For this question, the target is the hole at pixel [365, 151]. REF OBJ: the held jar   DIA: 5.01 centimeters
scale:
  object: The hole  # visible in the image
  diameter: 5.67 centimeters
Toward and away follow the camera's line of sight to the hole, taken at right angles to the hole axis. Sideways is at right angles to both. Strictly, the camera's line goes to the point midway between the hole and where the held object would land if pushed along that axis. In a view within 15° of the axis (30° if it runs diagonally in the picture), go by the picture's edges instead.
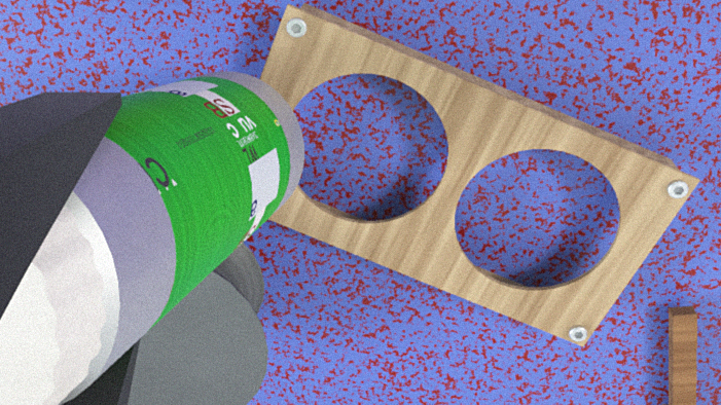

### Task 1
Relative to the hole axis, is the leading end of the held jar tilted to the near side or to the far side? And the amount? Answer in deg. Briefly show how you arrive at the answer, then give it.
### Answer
Leading end at [232, 146]
50 mm back along its center line: [155, 189]
If it were straight, that would be at [181, 227]
The difference has a component of 22.2 px to the near side
At about 3.26 px/mm, that's 22.2 / 3.26 = 6.8 mm
Its rear end leans asin(6.8 / 50) = 8° that way, so its leading end points to the far side
Answer: far side, 8°
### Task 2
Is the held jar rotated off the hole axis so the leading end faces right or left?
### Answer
right
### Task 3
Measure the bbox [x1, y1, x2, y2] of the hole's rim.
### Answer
[283, 73, 448, 223]
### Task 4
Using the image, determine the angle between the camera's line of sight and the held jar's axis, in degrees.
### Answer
26°
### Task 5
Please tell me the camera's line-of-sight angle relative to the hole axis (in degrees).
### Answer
26°
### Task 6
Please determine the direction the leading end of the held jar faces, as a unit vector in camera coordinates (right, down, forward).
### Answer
[0.22, -0.17, 0.96]
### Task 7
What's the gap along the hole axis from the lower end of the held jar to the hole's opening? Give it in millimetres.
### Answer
13.3 mm
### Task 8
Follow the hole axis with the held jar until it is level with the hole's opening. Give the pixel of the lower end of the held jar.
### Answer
[243, 130]
